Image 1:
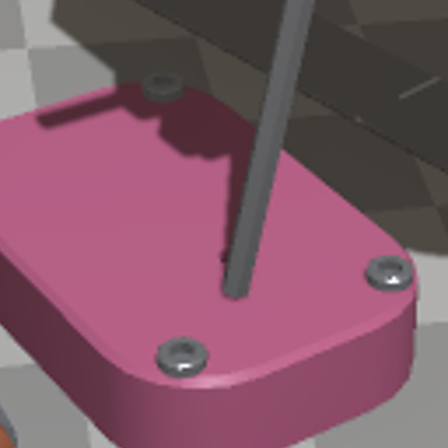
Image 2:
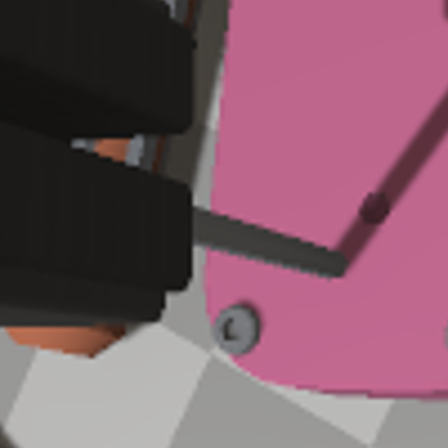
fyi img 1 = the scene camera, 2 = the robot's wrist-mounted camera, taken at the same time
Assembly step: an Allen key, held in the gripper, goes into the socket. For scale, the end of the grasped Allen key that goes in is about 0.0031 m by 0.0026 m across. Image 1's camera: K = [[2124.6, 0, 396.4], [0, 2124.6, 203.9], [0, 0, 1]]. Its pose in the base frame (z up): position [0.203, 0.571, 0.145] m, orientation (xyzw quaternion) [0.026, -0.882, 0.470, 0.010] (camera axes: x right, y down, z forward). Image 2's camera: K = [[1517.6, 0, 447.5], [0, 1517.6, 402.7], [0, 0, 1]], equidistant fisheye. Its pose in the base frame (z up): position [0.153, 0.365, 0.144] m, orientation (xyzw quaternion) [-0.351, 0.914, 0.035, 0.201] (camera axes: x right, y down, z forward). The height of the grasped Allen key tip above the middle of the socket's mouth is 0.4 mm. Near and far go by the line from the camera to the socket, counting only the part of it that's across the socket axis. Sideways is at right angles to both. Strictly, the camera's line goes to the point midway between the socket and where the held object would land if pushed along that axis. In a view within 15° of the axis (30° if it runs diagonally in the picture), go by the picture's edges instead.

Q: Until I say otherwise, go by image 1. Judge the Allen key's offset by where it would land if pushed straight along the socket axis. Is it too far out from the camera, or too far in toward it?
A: Too far in toward the camera, 6.9 mm.
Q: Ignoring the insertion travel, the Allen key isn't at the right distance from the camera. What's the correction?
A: Move it farther from the camera.
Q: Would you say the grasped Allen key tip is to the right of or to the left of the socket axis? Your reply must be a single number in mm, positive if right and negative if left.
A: 0.0
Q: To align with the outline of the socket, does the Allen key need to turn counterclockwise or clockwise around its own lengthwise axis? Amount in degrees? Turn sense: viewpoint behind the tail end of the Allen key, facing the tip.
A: Unclear from this view: somewhere between 19 degrees clockwise and 16 degrees counterclockwise. I'd look again from closer, or from another side.
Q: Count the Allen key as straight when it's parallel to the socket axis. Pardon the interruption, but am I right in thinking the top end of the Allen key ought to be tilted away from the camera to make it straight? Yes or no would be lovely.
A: No
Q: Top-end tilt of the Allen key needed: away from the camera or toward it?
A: The top end needs tilting 2° toward the camera.
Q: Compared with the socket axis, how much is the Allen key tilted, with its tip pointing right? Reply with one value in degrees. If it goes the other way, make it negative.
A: -10
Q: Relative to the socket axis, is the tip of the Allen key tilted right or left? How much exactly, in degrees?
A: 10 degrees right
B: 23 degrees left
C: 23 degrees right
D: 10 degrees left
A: D
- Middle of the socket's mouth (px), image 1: [234, 256]
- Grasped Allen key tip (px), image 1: [234, 291]
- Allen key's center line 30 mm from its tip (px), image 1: [290, 41]
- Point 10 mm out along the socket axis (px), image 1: [234, 178]
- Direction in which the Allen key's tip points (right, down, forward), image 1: [-0.22, 0.83, 0.51]
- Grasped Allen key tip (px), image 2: [335, 265]
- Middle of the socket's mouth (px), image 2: [375, 208]
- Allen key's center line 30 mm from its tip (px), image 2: [221, 233]
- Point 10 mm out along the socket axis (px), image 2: [328, 188]
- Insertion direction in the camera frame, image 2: [0.39, 0.08, 0.92]
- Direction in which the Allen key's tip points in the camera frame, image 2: [0.24, 0.00, 0.97]
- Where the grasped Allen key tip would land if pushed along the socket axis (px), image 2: [337, 266]
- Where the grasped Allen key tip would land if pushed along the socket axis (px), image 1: [234, 294]
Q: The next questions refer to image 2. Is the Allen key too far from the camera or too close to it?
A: Too far from the camera, by 1.6 mm.
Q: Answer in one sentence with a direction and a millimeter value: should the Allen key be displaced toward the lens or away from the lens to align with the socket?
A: It should be displaced 1.6 mm toward the lens.
